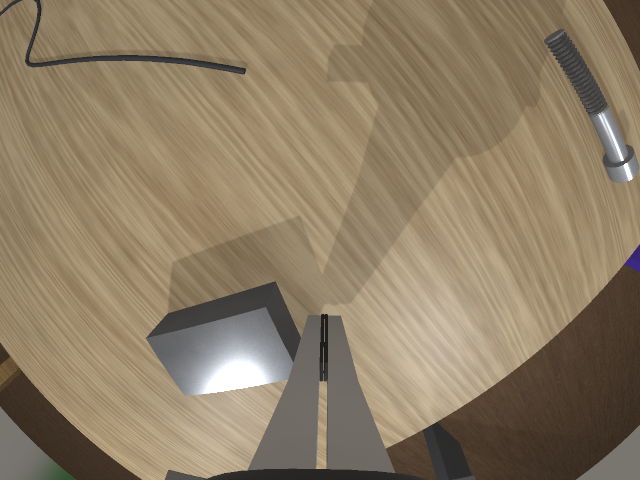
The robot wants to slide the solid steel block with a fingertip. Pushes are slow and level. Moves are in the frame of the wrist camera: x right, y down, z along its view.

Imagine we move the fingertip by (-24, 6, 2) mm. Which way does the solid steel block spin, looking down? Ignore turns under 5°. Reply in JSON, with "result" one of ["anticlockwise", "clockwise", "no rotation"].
{"result": "no rotation"}

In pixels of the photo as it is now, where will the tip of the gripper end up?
(279, 332)
